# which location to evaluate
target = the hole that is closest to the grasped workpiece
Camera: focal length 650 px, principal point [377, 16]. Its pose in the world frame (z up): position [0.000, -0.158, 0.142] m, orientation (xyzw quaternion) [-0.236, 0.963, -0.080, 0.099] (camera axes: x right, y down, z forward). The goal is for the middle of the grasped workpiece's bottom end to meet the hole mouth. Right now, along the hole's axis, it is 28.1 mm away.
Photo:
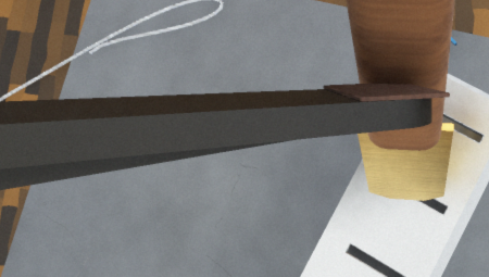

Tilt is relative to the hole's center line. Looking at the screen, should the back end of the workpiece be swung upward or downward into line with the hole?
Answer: downward
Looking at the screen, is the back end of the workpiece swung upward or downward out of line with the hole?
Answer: upward
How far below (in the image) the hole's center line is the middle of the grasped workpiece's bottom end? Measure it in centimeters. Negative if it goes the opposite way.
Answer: -0.02
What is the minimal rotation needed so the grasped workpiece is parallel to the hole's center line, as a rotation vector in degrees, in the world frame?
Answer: [-20, -4, 0]
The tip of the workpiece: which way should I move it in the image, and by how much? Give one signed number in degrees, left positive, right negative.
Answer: -6°
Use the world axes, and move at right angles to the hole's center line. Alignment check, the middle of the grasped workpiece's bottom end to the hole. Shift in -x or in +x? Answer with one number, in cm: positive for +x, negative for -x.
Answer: -0.02
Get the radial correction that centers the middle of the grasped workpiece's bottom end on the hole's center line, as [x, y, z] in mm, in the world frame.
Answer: [-0.2, 0.1, 0.0]
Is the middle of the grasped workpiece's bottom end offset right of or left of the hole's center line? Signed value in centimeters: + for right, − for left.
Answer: -0.01
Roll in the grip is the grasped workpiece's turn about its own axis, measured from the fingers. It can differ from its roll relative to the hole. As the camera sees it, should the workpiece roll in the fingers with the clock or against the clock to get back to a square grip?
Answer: against the clock
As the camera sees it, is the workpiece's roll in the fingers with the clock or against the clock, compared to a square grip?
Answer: with the clock
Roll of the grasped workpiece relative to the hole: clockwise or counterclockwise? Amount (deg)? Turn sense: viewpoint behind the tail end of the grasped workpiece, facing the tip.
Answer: counterclockwise, 26 degrees
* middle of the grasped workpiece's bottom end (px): [406, 198]
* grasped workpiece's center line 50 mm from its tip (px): [405, 146]
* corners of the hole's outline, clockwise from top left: [387, 172], [447, 206], [443, 214], [383, 180]
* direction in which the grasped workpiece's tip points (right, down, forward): [0.05, 0.52, 0.85]
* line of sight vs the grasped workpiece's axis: 16 degrees
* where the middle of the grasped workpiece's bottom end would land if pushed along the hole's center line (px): [414, 193]
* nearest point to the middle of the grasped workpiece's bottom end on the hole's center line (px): [407, 198]
